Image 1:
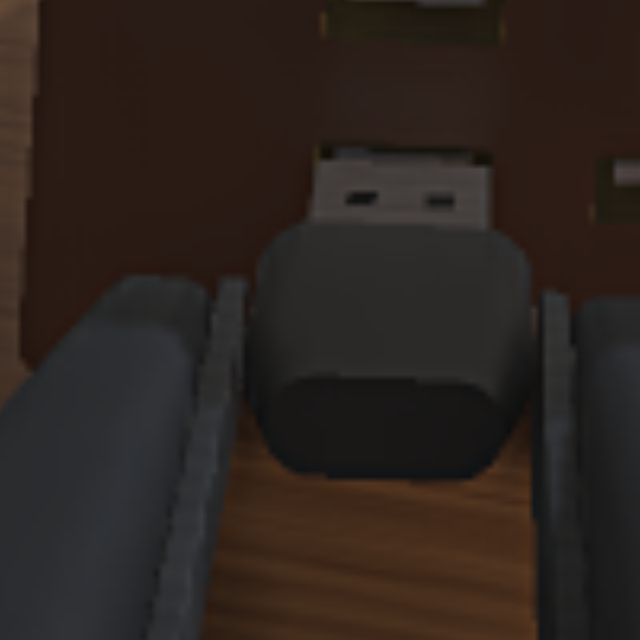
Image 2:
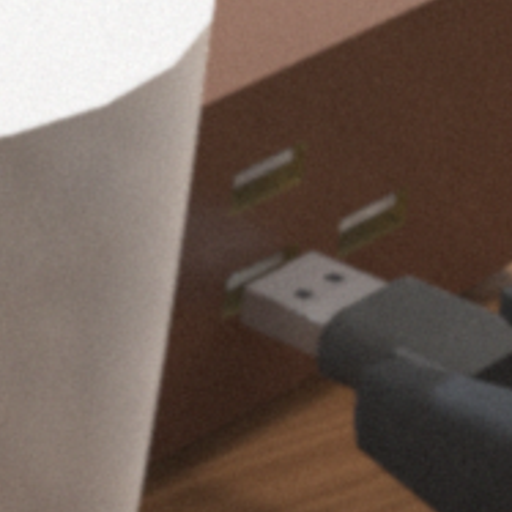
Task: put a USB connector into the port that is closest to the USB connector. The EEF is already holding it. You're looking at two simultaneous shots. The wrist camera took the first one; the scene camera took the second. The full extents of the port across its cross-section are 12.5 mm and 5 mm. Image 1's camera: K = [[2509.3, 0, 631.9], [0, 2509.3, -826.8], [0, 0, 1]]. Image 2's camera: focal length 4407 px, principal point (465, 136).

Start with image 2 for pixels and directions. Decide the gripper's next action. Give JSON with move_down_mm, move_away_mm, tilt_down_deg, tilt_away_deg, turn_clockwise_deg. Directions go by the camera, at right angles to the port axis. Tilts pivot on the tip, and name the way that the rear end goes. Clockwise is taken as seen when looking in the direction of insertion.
{"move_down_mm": 0.1, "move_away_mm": 0.0, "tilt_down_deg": 0, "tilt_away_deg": 0, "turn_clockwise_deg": 0}
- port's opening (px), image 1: (402, 180)
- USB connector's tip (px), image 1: (401, 193)
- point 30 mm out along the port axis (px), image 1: (387, 414)
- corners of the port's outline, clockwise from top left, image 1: (315, 142), (493, 150), (488, 218), (310, 211)
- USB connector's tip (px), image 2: (275, 286)
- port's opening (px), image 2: (260, 280)
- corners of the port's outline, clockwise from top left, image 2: (225, 279), (298, 241), (295, 281), (222, 320)
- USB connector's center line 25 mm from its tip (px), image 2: (462, 368)
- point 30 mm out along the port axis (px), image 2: (485, 378)
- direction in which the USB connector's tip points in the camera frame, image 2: [-0.80, -0.32, 0.51]
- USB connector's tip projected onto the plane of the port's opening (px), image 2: (260, 279)
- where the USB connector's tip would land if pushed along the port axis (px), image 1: (402, 179)
